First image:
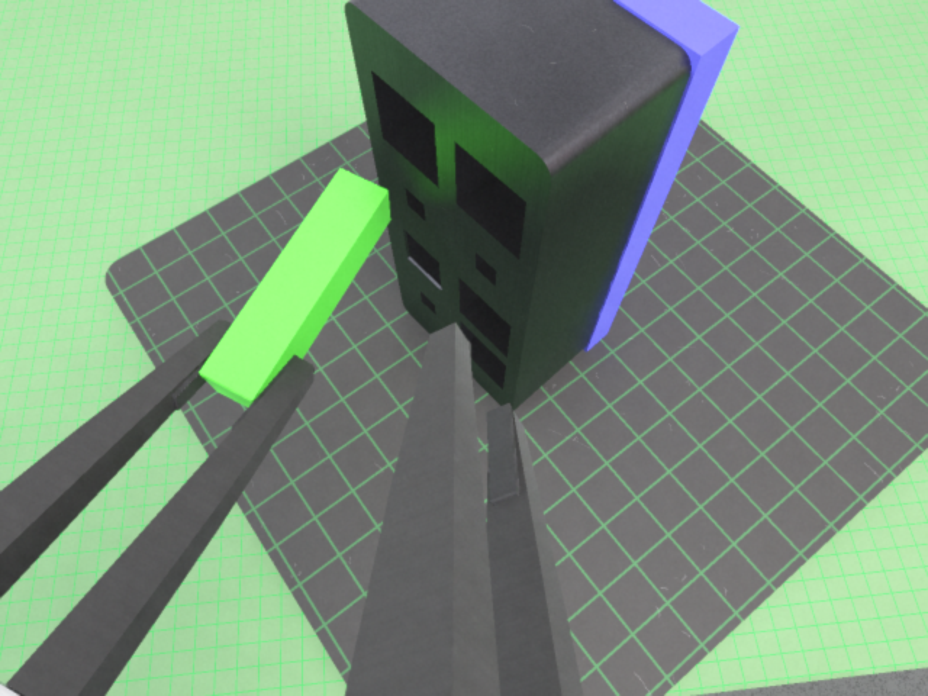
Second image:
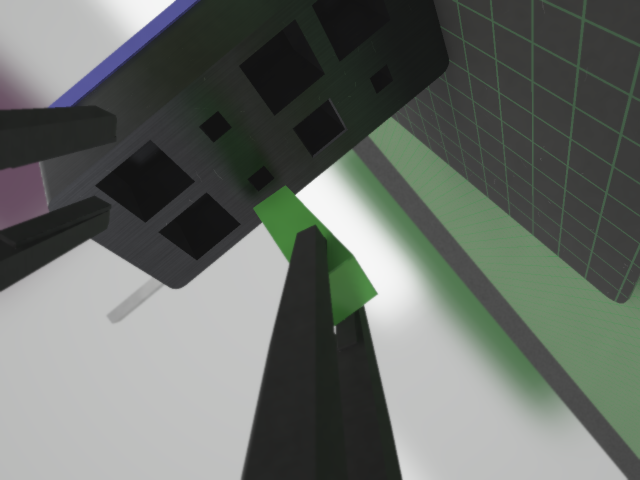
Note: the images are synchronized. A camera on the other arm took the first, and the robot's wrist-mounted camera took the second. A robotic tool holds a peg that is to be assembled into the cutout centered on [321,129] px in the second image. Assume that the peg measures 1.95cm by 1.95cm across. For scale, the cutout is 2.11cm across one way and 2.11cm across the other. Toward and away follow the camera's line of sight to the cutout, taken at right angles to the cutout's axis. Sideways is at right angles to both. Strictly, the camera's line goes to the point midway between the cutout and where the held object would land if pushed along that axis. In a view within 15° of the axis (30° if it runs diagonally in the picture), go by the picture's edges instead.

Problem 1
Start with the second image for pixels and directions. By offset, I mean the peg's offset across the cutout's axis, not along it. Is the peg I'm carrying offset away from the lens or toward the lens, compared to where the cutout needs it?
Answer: It's offset away from the lens.

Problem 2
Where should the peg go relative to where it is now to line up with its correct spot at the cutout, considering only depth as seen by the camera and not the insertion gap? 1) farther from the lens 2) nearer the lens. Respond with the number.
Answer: 2

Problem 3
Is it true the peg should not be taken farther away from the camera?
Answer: Yes

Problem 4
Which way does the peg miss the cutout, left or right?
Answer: left

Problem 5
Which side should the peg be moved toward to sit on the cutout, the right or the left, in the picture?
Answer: right

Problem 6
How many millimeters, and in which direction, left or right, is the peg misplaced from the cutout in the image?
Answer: 42.3 mm, left

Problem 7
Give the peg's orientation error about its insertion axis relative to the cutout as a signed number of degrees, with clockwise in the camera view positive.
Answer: 5.9°

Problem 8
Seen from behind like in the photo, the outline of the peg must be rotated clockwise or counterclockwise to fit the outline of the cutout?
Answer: counterclockwise

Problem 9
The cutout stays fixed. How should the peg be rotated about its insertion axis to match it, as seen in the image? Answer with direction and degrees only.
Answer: counterclockwise 5.9 degrees

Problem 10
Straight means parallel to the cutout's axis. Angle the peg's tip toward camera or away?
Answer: toward

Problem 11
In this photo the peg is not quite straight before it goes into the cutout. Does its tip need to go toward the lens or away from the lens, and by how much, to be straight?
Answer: Toward the lens, 20.9°
